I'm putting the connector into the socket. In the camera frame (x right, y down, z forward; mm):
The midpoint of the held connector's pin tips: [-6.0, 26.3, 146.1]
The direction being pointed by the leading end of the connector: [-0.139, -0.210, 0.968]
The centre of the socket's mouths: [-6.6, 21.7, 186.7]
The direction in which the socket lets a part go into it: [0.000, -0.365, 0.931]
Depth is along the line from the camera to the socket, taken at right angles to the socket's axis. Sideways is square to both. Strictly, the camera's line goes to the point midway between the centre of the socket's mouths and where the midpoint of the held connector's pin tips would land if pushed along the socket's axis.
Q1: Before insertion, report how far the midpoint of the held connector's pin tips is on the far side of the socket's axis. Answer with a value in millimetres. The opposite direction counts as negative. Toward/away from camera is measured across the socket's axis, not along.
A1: -10.5
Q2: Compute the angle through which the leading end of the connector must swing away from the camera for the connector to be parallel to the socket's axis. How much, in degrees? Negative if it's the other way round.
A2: -10
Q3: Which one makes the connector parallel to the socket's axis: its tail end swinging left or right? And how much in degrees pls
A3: 7° left
